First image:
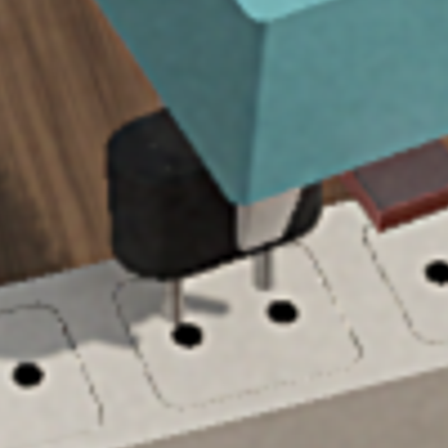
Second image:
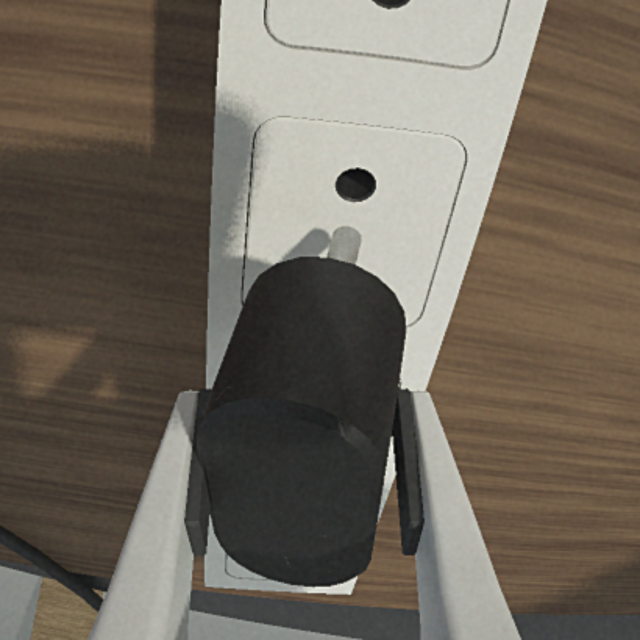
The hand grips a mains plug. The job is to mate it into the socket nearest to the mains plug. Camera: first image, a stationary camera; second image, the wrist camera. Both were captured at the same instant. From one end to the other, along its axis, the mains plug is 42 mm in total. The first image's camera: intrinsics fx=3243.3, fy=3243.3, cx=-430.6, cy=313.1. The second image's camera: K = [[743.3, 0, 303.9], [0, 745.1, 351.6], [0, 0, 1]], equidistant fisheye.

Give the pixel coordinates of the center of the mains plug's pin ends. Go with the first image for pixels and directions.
(219, 302)
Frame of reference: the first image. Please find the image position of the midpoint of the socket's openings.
(235, 323)
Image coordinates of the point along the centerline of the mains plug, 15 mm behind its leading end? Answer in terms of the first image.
(217, 241)
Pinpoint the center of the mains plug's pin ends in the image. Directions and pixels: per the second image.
(345, 284)
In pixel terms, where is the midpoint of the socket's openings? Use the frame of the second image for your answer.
(346, 234)
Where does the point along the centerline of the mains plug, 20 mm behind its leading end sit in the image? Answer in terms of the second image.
(322, 379)
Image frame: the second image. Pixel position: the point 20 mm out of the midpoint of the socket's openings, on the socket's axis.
(353, 320)
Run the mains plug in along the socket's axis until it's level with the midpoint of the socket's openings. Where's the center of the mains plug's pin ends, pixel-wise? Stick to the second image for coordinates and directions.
(343, 252)
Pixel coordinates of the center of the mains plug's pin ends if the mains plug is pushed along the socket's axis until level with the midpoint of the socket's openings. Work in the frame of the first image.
(216, 328)
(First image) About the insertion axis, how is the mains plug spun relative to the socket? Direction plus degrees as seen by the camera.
CCW 6°
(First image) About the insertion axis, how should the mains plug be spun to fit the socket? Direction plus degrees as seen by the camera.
CW 6°
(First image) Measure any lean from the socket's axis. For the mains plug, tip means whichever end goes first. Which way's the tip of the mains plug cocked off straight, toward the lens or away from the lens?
Toward
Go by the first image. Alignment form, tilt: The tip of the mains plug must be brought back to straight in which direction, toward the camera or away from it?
The tip must be brought back 9° away from the camera.
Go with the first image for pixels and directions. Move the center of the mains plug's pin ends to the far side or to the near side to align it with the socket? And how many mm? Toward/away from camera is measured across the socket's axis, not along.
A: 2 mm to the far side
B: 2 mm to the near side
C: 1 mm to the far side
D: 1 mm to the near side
A
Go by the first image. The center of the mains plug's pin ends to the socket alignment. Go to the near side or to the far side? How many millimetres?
Far side, 2 mm
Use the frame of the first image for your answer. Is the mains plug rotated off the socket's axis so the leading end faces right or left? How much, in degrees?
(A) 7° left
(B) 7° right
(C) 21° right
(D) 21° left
B
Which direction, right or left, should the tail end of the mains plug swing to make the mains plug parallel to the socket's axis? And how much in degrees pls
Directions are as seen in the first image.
Right, 7°
